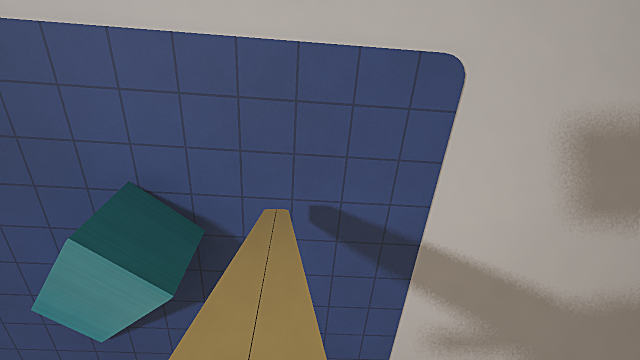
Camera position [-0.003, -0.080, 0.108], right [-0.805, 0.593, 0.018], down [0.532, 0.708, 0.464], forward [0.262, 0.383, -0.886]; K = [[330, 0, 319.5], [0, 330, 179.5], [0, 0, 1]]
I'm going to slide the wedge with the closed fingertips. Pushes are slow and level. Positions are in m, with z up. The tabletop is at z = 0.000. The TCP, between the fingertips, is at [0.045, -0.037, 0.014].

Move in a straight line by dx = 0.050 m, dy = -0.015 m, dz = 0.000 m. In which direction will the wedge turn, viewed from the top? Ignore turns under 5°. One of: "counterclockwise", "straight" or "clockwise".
straight
